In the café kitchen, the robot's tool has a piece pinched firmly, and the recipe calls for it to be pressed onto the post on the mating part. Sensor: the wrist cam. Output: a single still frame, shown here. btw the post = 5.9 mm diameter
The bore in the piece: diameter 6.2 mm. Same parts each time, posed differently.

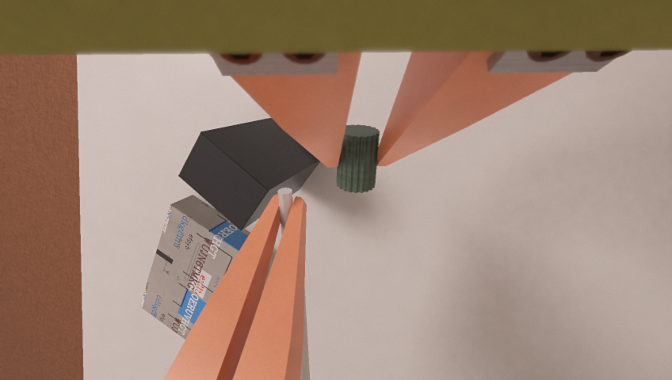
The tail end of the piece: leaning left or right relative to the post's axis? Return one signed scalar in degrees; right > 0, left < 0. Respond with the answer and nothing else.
+1
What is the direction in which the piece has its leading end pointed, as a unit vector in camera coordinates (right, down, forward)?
[-0.02, 0.89, 0.46]

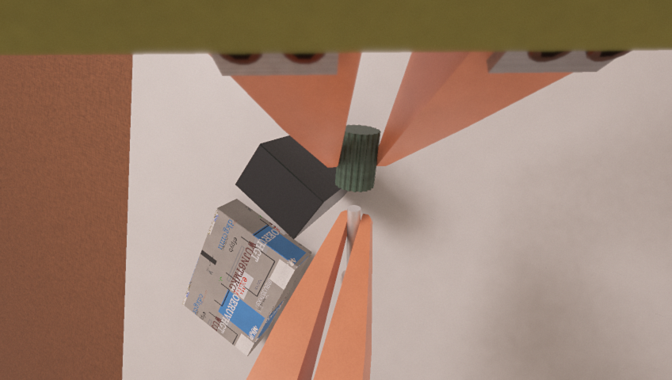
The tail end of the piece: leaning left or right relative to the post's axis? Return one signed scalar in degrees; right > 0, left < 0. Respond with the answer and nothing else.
+4
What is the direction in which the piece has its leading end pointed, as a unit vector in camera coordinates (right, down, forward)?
[-0.07, 0.91, 0.40]
